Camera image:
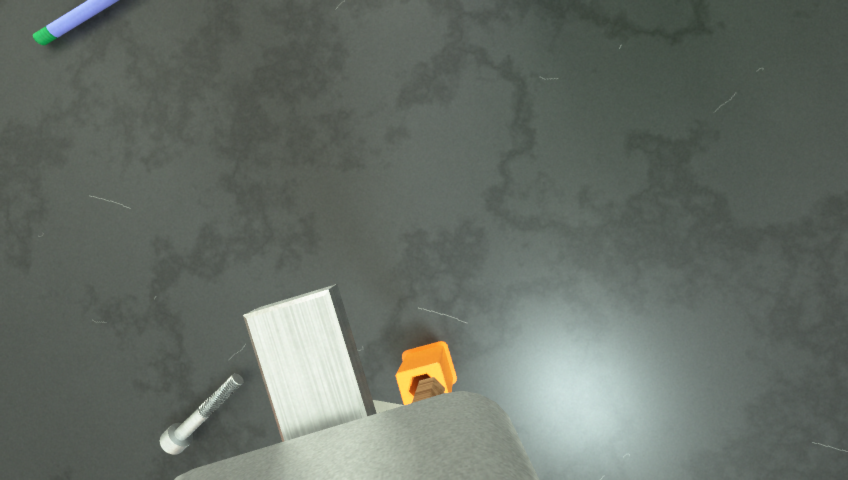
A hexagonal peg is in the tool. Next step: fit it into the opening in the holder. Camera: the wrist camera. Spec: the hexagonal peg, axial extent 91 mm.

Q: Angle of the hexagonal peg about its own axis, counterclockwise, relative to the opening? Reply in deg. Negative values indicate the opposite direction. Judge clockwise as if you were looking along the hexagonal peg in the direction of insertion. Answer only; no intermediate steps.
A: 0

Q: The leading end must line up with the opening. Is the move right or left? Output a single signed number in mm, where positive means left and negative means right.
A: 3.5

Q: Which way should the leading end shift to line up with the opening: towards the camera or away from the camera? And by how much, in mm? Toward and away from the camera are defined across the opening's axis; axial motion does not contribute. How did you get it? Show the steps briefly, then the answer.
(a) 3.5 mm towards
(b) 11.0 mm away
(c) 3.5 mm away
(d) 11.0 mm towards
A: Leading end at (430, 391), opening at (422, 388)
Gap along the axis ≈ 29.4 mm
Pushed straight in, it lands at (435, 368)
Its miss has a component of 23.0 px towards the camera
Scale that way ≈ 2.09 px/mm
Offset = 23.0 / 2.09 = 11.0 mm
So: b

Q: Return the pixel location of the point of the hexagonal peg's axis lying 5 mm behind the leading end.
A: (429, 395)

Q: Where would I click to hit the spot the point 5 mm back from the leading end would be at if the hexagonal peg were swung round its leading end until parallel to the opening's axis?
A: (429, 396)
